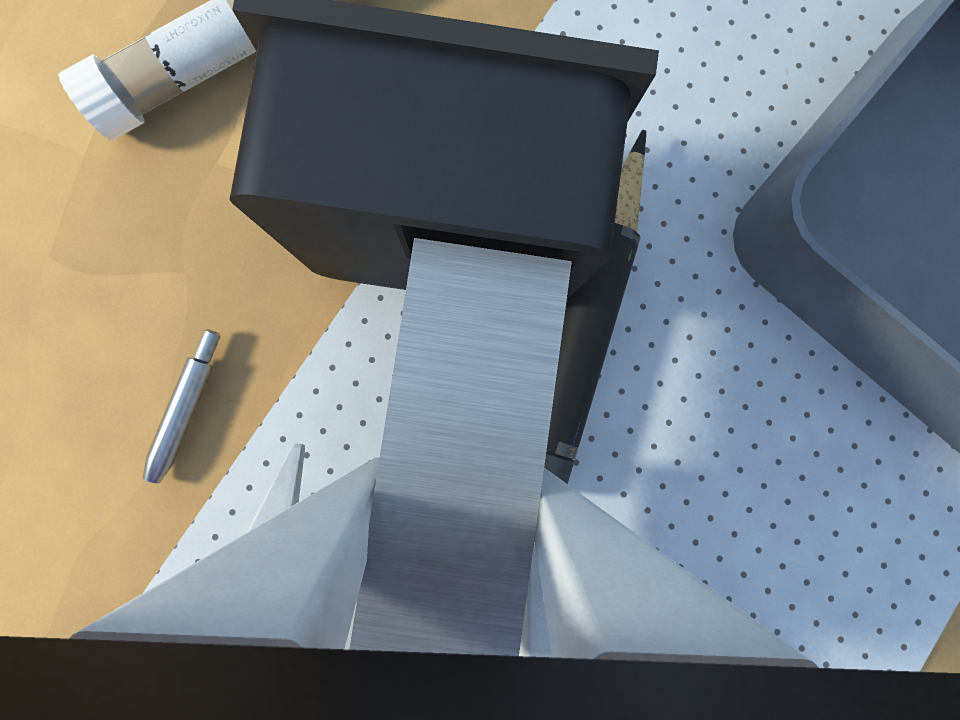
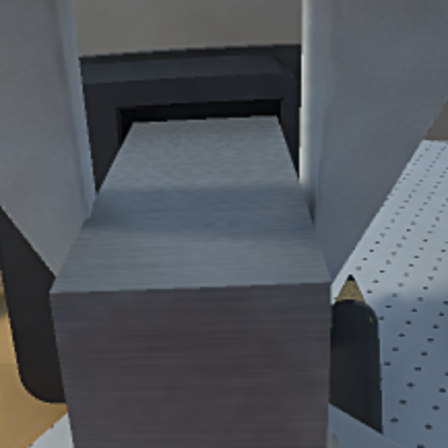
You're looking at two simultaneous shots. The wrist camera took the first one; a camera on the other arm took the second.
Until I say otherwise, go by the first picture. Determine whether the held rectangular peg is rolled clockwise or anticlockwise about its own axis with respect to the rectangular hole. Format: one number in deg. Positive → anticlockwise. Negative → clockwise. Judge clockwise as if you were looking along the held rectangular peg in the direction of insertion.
0

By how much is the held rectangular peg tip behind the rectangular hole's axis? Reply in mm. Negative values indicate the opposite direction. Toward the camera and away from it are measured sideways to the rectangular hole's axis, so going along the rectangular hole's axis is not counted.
+0.8

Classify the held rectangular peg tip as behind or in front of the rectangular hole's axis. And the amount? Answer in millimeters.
0.8 mm behind
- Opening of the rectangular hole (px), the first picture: [486, 255]
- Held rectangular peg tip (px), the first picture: [490, 262]
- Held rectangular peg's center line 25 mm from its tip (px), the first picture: [475, 366]
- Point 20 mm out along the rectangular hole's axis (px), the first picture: [474, 339]
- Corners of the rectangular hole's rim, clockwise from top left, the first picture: [398, 225], [580, 253], [558, 279], [409, 257]
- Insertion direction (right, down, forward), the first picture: [0.14, -0.99, 0.09]
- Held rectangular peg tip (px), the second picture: [207, 169]
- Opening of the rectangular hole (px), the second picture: [203, 165]
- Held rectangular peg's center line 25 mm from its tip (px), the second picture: [205, 201]
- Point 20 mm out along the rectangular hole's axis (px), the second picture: [201, 189]
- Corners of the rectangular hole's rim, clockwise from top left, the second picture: [119, 110], [280, 102], [283, 218], [129, 225]
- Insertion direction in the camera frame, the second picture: [0.05, -0.38, 0.92]
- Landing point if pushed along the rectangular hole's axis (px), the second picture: [207, 167]
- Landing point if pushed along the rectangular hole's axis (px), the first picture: [491, 256]
